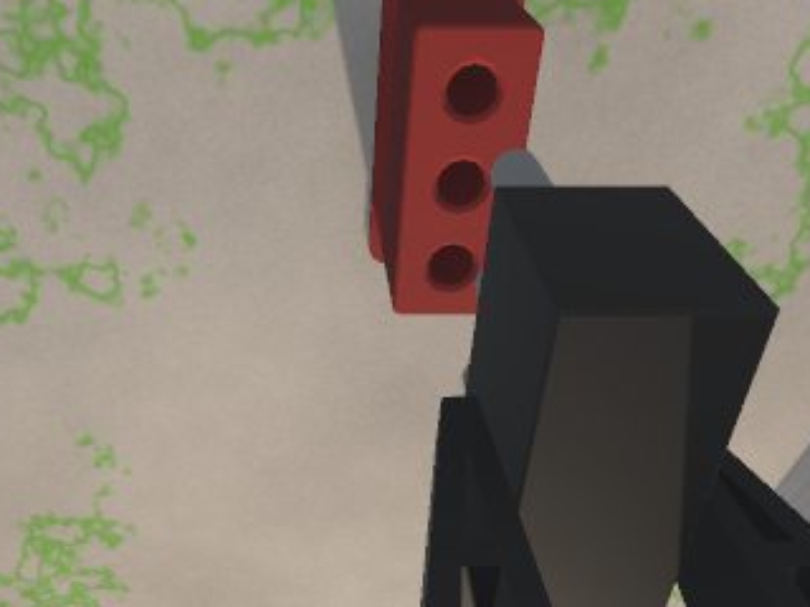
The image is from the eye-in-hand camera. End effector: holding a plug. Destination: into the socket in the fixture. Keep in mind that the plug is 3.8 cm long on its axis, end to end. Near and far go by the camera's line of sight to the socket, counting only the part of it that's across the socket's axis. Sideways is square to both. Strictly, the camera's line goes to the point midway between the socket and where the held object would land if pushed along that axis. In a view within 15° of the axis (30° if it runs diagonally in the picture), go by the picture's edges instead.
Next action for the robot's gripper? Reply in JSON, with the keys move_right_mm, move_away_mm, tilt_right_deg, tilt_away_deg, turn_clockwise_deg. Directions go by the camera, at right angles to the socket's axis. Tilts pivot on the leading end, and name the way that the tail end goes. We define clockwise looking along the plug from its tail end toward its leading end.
{"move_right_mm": 0.3, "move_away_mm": 0.5, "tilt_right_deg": 0, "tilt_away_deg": 0, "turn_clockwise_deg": 0}

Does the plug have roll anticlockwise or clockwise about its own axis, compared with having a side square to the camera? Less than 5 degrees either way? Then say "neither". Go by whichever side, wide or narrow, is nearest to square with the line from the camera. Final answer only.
clockwise
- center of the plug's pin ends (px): (497, 281)
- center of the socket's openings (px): (461, 185)
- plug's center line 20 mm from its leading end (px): (541, 390)
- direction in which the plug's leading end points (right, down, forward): [0.00, -0.59, 0.81]

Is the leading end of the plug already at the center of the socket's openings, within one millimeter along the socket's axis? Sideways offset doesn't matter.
no
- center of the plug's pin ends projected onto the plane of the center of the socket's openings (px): (457, 183)
